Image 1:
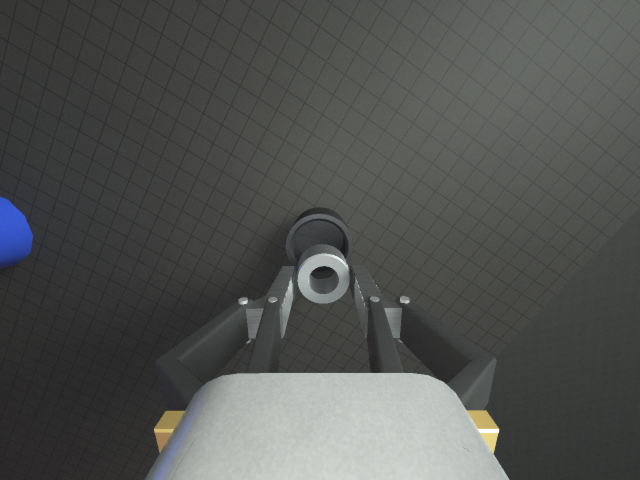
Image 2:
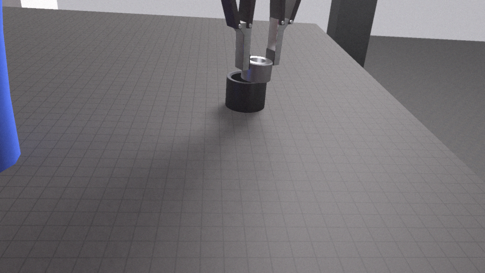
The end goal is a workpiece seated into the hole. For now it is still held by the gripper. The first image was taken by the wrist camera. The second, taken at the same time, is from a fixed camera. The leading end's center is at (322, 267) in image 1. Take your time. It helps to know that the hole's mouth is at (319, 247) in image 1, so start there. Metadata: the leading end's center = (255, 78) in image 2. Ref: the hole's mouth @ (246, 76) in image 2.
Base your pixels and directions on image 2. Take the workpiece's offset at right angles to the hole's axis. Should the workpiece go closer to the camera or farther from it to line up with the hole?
Farther
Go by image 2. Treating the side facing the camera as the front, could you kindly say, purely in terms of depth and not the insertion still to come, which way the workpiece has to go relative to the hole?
Toward the back
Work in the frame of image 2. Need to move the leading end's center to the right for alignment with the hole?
No
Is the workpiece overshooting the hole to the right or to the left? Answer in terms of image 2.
right
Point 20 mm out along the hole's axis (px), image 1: (318, 255)
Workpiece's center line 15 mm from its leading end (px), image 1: (323, 275)
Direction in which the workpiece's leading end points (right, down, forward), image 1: [-0.04, -0.26, 0.96]
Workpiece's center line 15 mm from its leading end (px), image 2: (257, 67)
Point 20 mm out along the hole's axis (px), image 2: (248, 62)
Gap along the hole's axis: 2.7 mm
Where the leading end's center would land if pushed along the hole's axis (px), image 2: (255, 79)
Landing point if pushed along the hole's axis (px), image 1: (322, 266)
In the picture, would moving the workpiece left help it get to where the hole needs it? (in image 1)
Yes
